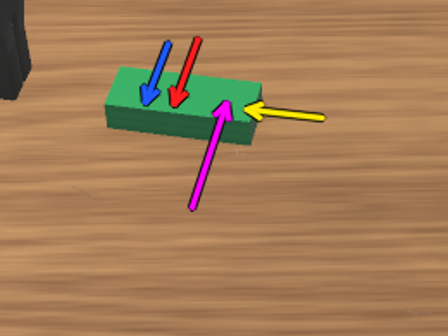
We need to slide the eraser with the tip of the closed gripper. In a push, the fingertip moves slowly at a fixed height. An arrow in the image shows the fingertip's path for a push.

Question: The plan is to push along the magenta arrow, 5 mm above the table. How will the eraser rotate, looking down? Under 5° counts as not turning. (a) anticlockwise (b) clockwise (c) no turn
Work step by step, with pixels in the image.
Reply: The push goes from (192, 207) to (226, 103).
In the image, it goes mostly up.
The center of mass is at (184, 105).
The push's line passes right of the center of mass.
Pushing up, right of the center of mass, turns it counterclockwise.
Answer: a
